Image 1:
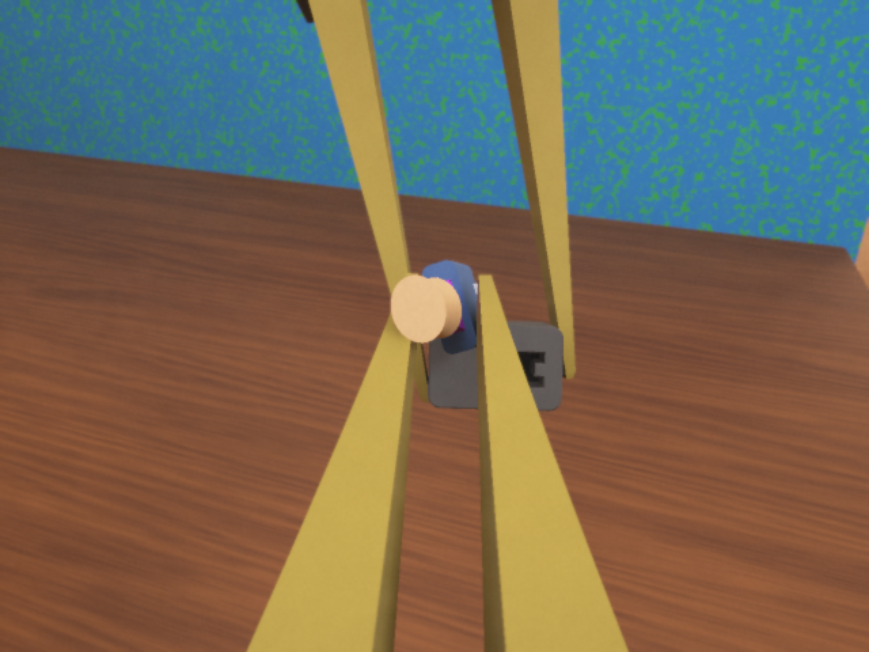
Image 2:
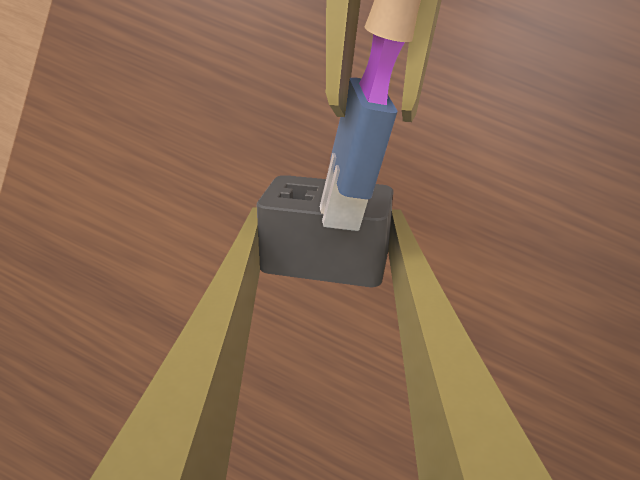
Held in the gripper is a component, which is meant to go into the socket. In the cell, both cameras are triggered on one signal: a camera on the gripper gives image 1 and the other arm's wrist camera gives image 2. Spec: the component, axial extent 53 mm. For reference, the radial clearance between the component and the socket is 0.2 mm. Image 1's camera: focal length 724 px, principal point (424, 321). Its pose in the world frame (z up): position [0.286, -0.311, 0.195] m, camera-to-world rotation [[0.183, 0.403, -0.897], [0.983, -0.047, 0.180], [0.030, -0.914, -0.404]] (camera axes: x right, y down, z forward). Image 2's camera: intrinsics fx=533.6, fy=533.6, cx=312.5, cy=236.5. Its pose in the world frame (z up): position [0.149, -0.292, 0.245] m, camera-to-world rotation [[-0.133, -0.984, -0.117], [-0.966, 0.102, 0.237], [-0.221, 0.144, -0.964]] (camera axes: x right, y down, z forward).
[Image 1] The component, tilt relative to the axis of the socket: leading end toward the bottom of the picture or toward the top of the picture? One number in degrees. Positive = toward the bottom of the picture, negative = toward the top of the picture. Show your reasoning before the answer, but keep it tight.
Leading end at (474, 306)
50 mm back along its center line: (422, 308)
If it were straight, that would be at (485, 317)
The difference has a component of 8.8 px toward the top of the picture
At about 6.25 px/mm, that's 8.8 / 6.25 = 1.4 mm
Its rear end leans asin(1.4 / 50) = 2° that way, so its leading end points toward the bottom of the picture
=> 2

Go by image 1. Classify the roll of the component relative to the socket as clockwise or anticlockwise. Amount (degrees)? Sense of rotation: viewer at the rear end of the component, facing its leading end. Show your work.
Across its leading end, its midline runs from (469, 289) to (478, 322)
Matched to the socket, that would run from (474, 288) to (473, 323)
So it's rolled about 18° anticlockwise
=> 18 degrees anticlockwise

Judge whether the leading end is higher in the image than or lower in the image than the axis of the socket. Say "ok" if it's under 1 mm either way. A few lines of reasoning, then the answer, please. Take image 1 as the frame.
Leading end at (474, 306), socket at (526, 369)
Gap along the axis ≈ 1.1 mm
Pushed straight in, it lands at (473, 305)
Its miss has a component of 63.9 px toward the top of the picture
Scale that way ≈ 4.34 px/mm
Offset = 63.9 / 4.34 = 14.7 mm
=> higher

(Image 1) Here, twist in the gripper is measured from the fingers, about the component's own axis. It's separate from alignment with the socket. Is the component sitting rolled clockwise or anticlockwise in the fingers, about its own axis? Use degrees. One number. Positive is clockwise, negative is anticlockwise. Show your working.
Across its leading end, its midline runs from (469, 289) to (478, 322)
Square in the fingers, that would run from (474, 288) to (473, 323)
So it's rolled about 18° anticlockwise
=> -18

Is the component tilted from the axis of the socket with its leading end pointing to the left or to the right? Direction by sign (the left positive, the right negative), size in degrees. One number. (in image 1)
-12

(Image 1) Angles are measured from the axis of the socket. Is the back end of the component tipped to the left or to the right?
left
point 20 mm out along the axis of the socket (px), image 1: (537, 382)
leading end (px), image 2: (338, 219)
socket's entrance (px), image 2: (298, 191)
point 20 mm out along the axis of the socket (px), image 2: (298, 111)
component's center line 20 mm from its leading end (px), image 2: (361, 134)
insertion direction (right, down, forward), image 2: [-0.01, 0.87, 0.49]
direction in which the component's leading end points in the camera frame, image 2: [-0.20, 0.82, 0.54]
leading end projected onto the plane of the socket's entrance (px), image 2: (338, 224)
